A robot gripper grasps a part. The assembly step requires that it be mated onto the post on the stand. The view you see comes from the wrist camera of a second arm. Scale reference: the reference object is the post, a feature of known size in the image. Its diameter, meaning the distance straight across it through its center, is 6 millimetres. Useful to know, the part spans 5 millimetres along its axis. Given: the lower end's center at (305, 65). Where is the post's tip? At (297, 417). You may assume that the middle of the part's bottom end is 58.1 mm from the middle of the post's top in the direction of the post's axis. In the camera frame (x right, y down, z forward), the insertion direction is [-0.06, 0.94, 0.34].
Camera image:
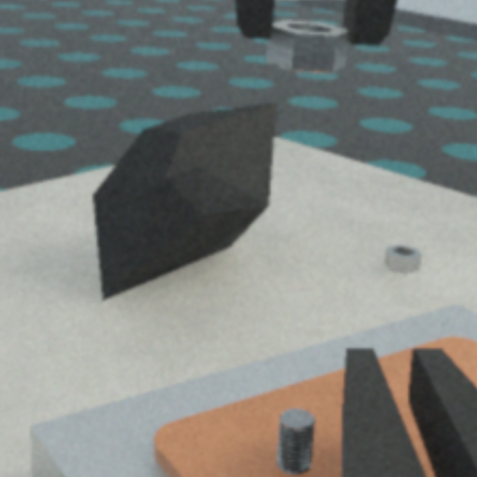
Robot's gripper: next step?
Swing the part's top 2.1 degrees left, pivoting on its lower end. Move the part 2.9 mm right and 3.3 mm to the far side. Then slide it straight on.
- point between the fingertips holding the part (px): (308, 37)
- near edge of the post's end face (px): (296, 427)
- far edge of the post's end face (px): (298, 407)
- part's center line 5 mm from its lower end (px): (309, 28)
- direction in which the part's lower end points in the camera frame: [-0.09, 0.93, 0.35]
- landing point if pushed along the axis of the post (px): (278, 427)
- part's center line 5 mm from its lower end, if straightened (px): (308, 28)
